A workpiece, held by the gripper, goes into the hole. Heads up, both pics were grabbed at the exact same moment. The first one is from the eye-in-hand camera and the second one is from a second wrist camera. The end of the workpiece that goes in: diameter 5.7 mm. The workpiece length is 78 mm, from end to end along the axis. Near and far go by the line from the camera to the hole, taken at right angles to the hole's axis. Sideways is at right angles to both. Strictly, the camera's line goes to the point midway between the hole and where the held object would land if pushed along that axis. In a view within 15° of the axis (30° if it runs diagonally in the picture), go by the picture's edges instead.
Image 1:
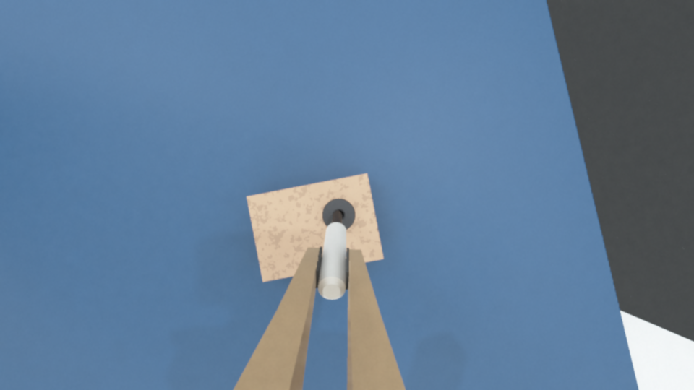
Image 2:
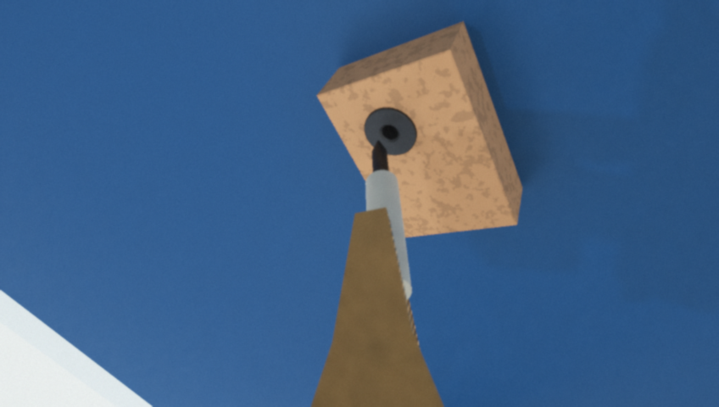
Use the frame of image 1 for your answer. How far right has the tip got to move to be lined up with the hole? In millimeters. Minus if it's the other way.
0
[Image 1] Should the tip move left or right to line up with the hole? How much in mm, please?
0 mm
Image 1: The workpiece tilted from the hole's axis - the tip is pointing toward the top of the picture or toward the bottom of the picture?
Up
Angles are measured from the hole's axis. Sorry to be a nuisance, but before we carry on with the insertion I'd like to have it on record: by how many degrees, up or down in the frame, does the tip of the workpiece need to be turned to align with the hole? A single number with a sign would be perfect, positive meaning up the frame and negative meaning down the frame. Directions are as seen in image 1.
-21°
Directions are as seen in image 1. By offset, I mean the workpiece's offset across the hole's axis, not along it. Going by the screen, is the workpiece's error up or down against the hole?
The error is up on the screen.
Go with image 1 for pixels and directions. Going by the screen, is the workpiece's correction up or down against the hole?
The correction is down on the screen.
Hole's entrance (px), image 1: (338, 215)
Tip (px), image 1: (337, 210)
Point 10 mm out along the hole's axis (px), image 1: (338, 216)
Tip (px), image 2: (378, 141)
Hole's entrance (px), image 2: (389, 133)
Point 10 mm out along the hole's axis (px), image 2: (381, 148)
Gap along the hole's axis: 4 mm
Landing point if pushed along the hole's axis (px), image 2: (381, 135)
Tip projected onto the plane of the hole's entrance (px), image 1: (338, 209)
